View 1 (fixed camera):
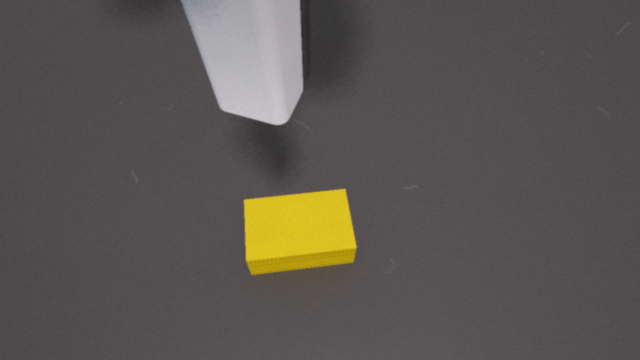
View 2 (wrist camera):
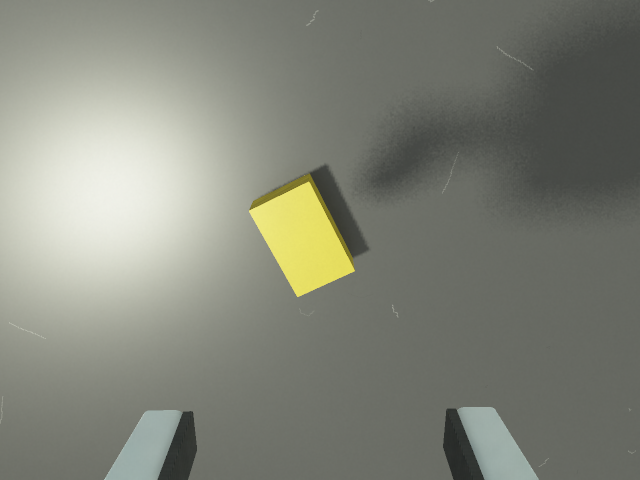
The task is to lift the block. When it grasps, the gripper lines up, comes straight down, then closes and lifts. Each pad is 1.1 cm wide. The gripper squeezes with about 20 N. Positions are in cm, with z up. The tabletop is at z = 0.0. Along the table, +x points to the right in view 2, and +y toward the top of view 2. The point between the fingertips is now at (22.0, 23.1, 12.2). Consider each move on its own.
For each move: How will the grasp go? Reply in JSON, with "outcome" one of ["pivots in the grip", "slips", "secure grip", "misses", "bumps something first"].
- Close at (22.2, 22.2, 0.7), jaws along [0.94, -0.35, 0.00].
{"outcome": "slips"}
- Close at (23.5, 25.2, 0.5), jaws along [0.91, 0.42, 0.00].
{"outcome": "bumps something first"}
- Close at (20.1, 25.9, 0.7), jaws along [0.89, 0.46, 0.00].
{"outcome": "secure grip"}
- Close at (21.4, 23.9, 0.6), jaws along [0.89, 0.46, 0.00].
{"outcome": "secure grip"}
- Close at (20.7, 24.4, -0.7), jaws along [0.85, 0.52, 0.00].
{"outcome": "bumps something first"}
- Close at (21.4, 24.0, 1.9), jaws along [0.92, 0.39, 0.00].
{"outcome": "misses"}
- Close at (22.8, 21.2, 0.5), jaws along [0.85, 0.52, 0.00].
{"outcome": "misses"}
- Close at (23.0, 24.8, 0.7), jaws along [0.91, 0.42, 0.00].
{"outcome": "bumps something first"}
